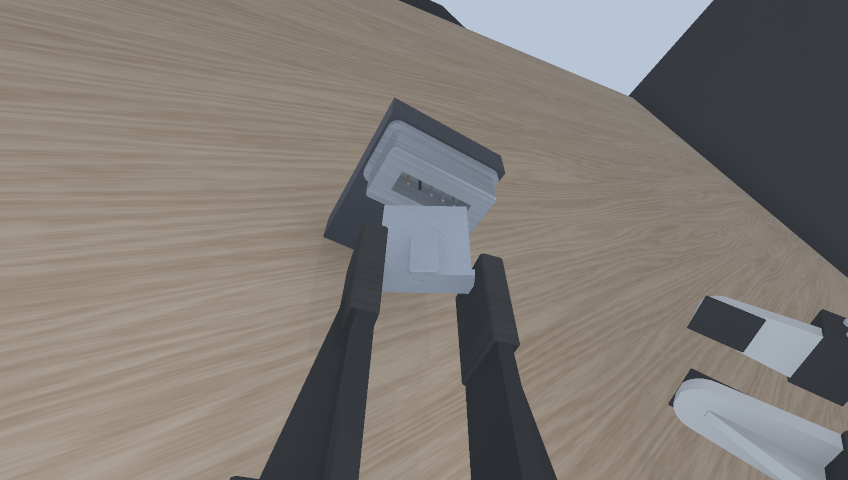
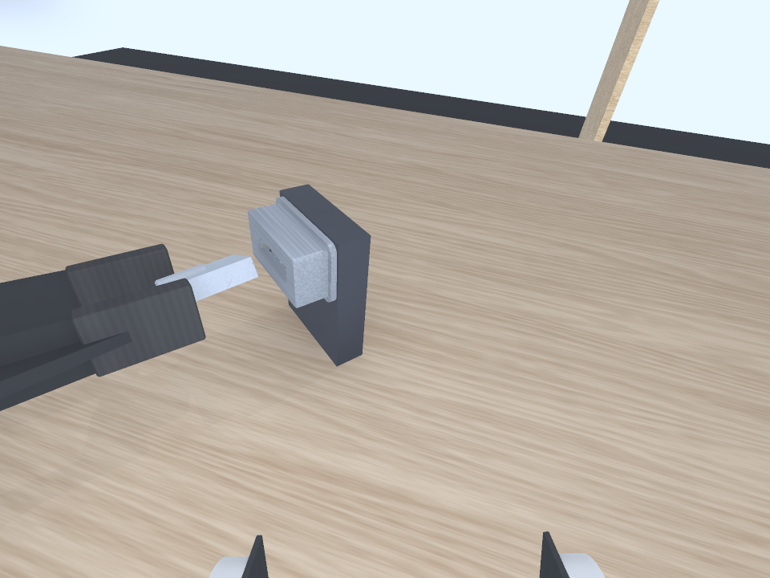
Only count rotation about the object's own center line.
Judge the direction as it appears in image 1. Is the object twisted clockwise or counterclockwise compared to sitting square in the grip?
Counterclockwise
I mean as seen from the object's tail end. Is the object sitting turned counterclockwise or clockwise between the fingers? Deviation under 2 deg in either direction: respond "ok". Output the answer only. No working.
Counterclockwise
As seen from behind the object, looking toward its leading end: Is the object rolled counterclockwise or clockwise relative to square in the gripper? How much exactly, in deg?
18.7 deg counterclockwise
